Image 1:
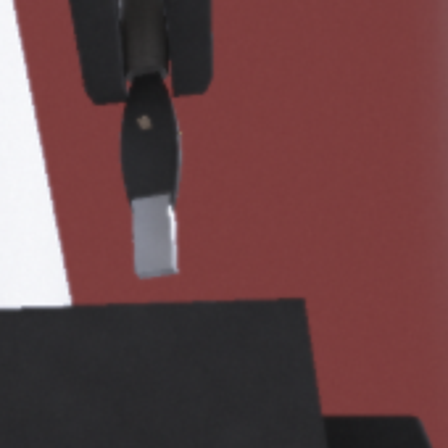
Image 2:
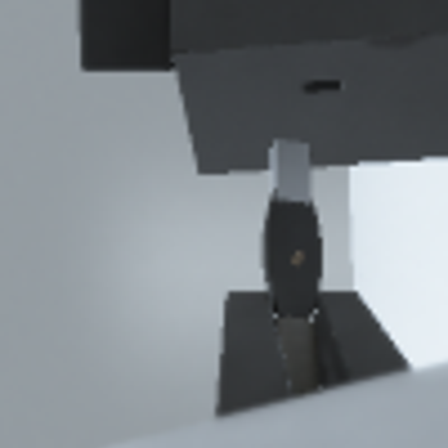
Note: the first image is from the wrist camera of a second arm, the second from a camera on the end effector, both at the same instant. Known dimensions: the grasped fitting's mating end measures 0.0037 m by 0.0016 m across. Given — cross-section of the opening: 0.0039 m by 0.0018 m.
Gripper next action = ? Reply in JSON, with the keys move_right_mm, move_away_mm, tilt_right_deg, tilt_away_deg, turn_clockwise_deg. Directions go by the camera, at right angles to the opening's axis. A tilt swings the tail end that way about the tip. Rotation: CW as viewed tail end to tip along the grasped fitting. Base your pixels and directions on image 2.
{"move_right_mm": 3.7, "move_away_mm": -0.3, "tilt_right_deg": 1, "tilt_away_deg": 4, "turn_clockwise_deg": -19}
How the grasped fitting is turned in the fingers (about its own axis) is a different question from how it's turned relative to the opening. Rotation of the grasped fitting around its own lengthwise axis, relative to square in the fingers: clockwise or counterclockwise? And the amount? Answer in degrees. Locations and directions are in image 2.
Unclear from this view: probably between 36.0° clockwise and 1.0° counterclockwise. A closer look or another angle would help.
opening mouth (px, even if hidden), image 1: [121, 341]
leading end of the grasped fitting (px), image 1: [156, 273]
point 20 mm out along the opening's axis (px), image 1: [109, 155]
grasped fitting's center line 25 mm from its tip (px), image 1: [145, 48]
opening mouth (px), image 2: [322, 86]
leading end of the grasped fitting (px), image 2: [290, 145]
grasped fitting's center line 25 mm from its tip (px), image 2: [294, 357]
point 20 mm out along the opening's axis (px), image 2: [333, 253]
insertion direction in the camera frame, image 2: [0.00, -0.85, 0.52]
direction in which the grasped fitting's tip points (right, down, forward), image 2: [0.03, -0.81, 0.59]
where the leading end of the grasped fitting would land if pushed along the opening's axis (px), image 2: [288, 90]
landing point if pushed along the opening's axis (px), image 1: [161, 340]
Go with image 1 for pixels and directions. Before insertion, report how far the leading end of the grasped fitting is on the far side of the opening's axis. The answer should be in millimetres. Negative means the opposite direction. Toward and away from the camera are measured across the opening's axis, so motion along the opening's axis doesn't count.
0.5
